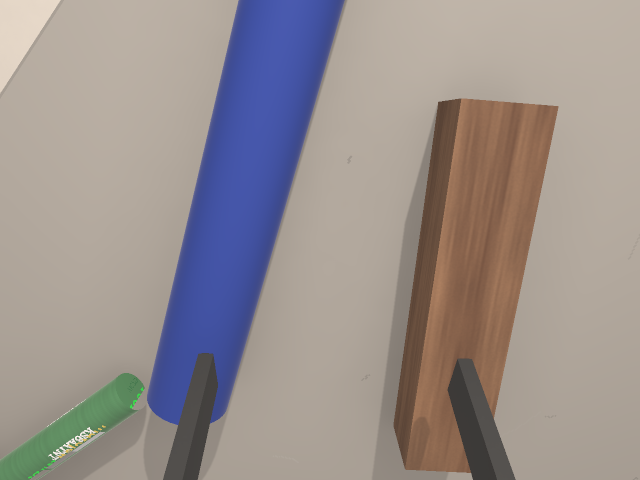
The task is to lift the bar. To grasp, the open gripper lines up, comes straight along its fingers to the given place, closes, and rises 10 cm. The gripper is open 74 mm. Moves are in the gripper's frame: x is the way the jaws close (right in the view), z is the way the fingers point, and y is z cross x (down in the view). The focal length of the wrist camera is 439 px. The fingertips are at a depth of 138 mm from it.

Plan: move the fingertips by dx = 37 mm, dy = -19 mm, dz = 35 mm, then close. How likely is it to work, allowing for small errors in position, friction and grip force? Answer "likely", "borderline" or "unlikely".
likely

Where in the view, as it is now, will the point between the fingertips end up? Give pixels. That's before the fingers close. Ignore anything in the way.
[437, 257]
